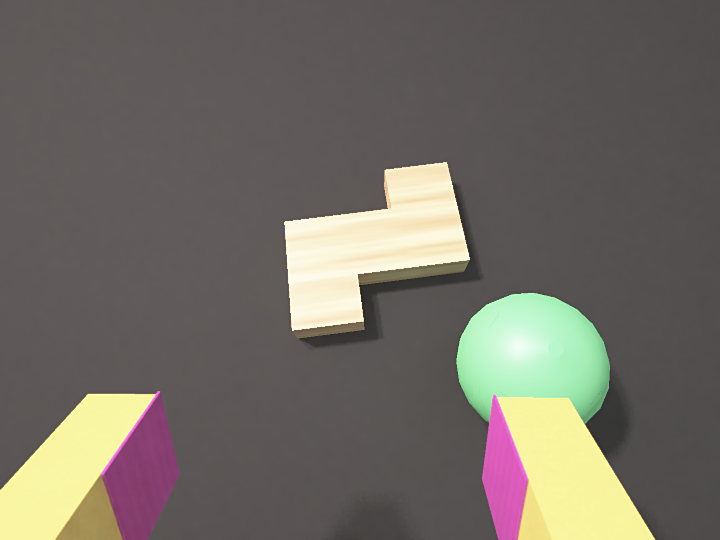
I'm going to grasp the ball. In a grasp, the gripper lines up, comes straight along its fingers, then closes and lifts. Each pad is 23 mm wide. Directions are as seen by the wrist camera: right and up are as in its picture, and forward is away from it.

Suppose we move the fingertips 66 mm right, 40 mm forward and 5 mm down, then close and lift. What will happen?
It slips out as the fingers close.

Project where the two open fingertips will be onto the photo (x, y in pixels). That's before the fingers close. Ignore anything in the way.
(443, 401) and (670, 404)

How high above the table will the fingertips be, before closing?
38 mm

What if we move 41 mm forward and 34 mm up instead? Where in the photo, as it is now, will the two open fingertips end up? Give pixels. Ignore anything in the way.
(227, 272) and (448, 272)

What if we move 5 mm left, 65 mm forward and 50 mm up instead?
(234, 230) and (421, 229)
